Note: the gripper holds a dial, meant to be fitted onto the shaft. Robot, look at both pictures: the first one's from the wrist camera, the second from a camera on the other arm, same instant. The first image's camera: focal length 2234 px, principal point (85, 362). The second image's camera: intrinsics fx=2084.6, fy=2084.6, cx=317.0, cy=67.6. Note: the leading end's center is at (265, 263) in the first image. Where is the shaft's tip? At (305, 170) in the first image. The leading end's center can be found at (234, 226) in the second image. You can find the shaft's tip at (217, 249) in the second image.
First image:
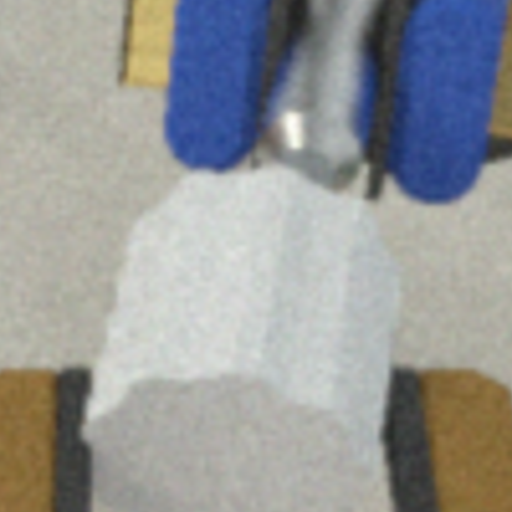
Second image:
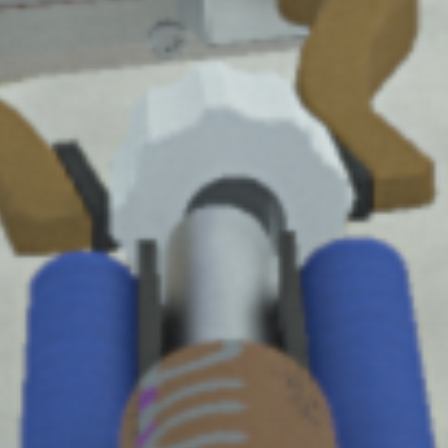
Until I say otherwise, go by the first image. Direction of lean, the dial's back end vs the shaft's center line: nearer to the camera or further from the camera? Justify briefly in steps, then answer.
If it were straight, the dial would be seen about 42° from end-on
It's seen about 45° from end-on
Its back end leans 45 - 42 = 3° further from the camera, so its leading end points nearer to the camera
Final answer: Further

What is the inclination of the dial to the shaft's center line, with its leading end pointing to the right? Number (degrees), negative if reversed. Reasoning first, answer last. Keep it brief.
Leading end at (265, 263)
10 mm back along its center line: (243, 375)
If it were straight, that would be at (238, 368)
The difference has a component of 6.2 px to the right
At about 16.15 px/mm, that's 6.2 / 16.15 = 0.4 mm
Its back end leans asin(0.4 / 10) = 2° that way, so its leading end points to the left
Final answer: -2

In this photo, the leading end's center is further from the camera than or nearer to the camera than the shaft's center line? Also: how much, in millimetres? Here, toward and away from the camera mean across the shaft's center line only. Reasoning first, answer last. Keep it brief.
The first image: leading end at (265, 263), shaft at (305, 170)
The second image: leading end at (234, 226), shaft at (217, 249)
Let g be the gap along the axis, d the offset away from the first image's camera, and s the offset to the right in the first image
s ≈ -1.2 mm
In the first image it looks 6.4 mm out along the axis: 0.64 g + 0.77 d = 6.4
In the second image it looks 1.6 mm out along the axis: 0.32 g - 0.94 d - 0.12 s = 1.6
Solving: g = 8.4 mm, d = 1.3 mm
Final answer: Further, 1.3 mm
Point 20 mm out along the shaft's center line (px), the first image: (256, 375)
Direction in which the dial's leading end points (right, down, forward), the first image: [0.19, -0.73, 0.66]
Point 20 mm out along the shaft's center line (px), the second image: (213, 167)
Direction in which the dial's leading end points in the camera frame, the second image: [0.09, 0.18, -0.98]
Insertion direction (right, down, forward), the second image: [0.06, 0.23, -0.97]
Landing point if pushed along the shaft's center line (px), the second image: (237, 264)
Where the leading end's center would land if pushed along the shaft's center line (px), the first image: (285, 181)

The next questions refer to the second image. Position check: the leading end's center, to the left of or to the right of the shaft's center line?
Right
